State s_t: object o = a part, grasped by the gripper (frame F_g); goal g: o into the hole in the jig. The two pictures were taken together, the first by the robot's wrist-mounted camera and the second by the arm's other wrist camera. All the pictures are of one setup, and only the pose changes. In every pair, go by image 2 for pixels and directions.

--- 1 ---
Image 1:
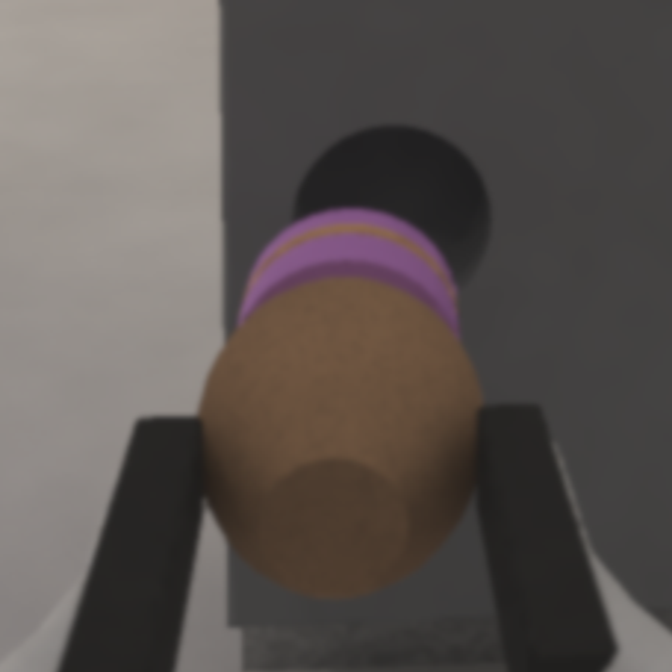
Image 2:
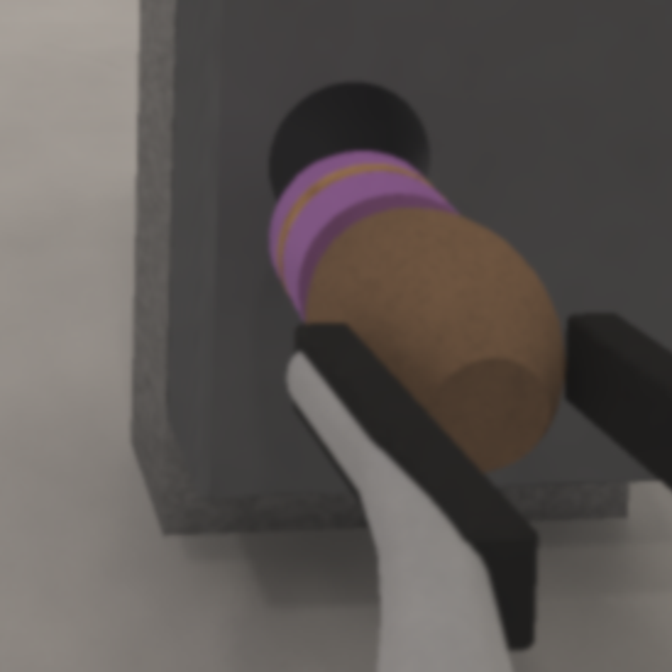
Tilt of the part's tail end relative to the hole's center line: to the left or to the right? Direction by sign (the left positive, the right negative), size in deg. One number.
2
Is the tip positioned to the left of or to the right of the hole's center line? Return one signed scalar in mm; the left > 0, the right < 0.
3.8
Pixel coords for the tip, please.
(341, 214)
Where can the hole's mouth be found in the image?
(349, 162)

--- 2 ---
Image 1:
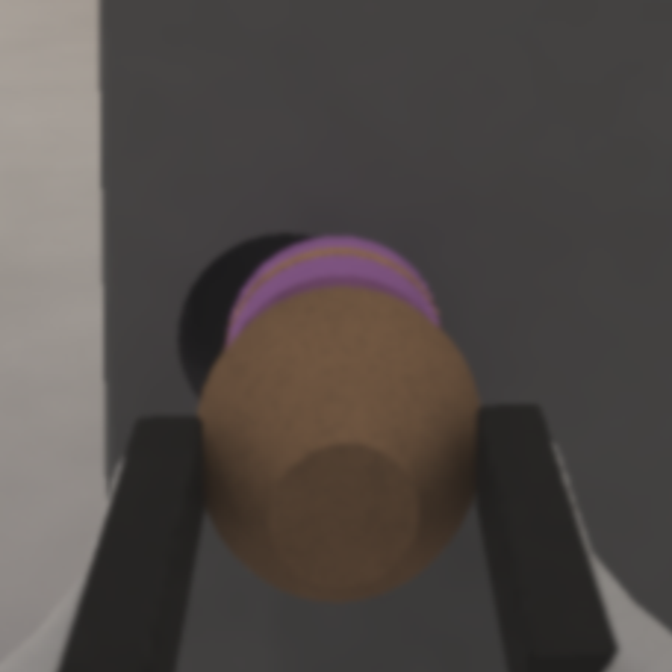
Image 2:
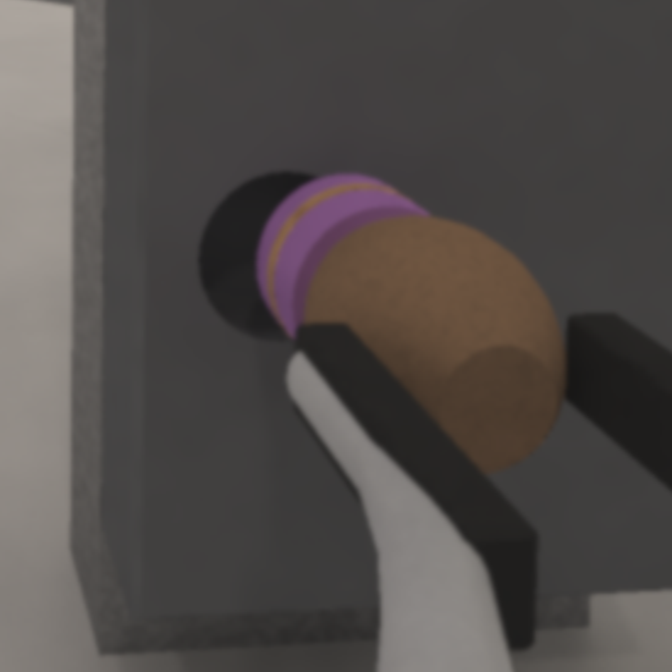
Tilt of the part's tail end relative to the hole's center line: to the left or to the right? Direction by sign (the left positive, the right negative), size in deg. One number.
-1
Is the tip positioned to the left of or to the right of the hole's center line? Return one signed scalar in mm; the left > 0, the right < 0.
-4.7
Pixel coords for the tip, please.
(325, 244)
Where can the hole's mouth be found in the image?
(283, 256)

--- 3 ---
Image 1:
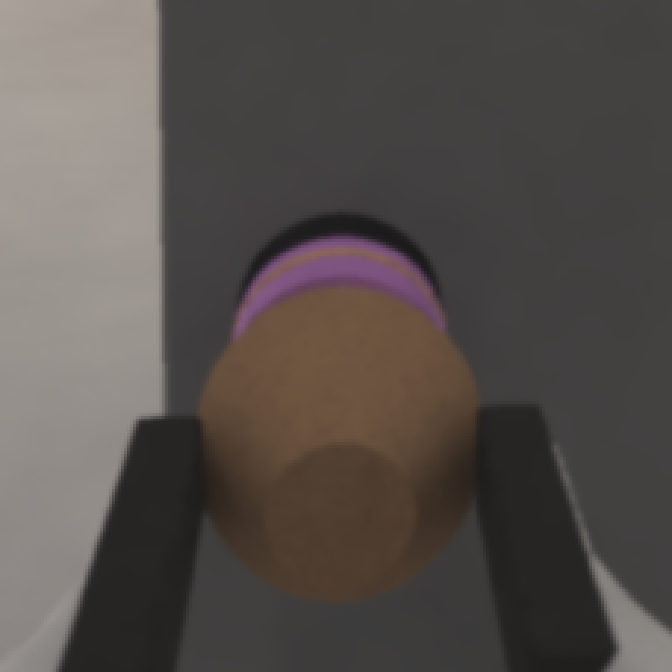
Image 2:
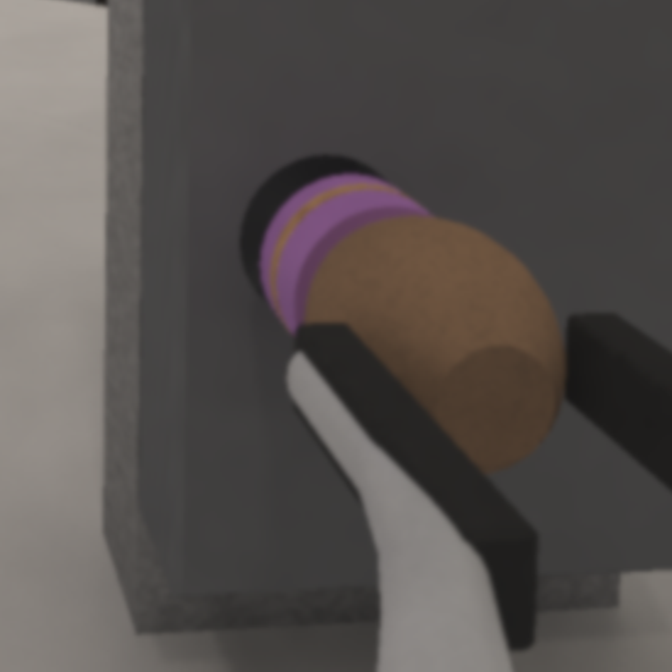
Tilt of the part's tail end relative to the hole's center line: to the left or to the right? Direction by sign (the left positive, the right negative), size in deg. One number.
0
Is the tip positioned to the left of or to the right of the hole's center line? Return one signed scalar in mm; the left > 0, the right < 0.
0.0
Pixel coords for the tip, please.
(330, 245)
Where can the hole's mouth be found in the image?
(323, 238)

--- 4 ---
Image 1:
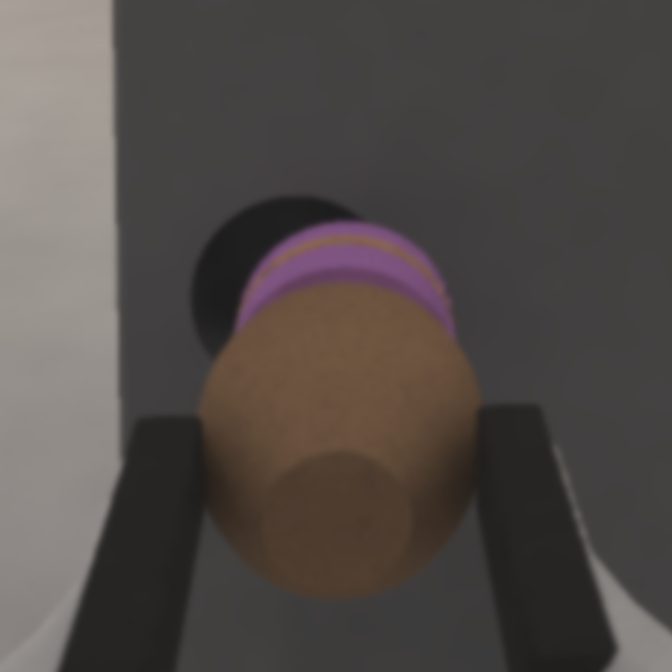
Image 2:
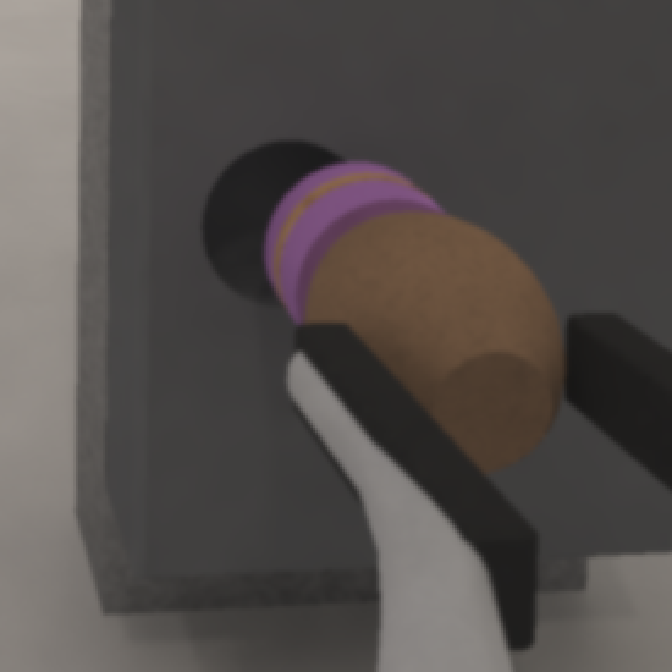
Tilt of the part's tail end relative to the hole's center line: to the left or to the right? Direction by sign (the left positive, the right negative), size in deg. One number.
1
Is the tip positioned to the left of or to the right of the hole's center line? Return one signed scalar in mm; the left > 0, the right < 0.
-5.0
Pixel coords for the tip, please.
(336, 229)
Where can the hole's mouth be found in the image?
(286, 224)

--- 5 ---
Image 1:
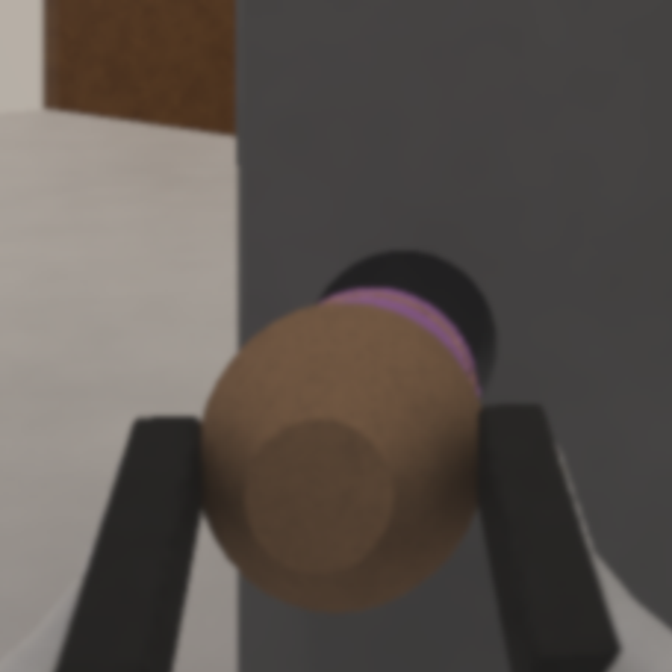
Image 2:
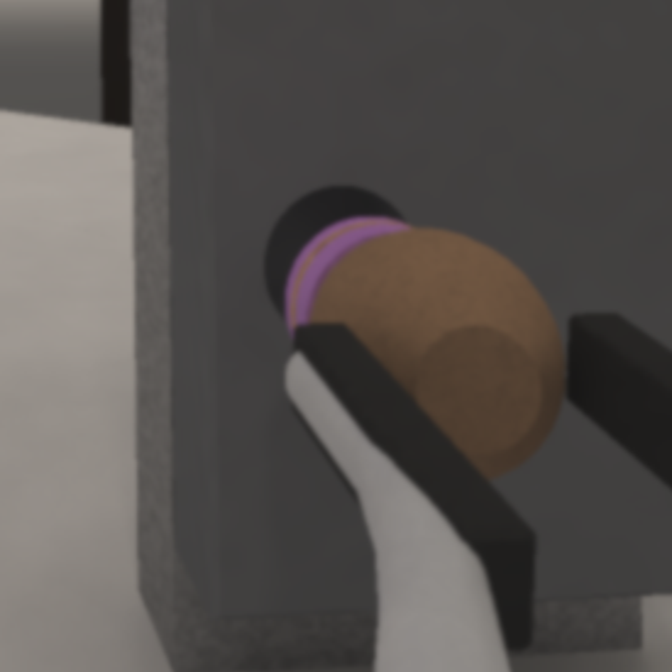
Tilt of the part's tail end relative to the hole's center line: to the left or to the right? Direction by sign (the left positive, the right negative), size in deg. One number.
8
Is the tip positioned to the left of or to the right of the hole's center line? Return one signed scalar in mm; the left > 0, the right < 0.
2.7
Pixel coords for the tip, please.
(362, 297)
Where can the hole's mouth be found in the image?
(341, 265)
